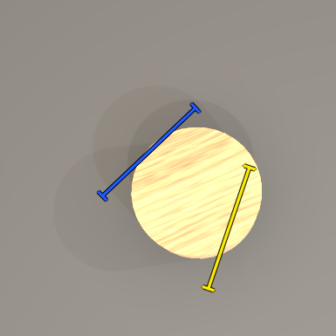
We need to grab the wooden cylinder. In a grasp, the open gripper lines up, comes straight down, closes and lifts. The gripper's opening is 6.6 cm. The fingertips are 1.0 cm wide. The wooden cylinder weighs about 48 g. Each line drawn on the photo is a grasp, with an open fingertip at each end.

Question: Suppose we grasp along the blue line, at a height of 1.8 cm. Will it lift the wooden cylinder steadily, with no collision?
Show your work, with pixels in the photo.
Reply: Open fingertips: [102, 195] and [195, 107]
Way in: clear.
The fingers overlap it by 0.6 cm from their tips.
They only catch its edge, so the first finger pushes it aside.
Answer: No
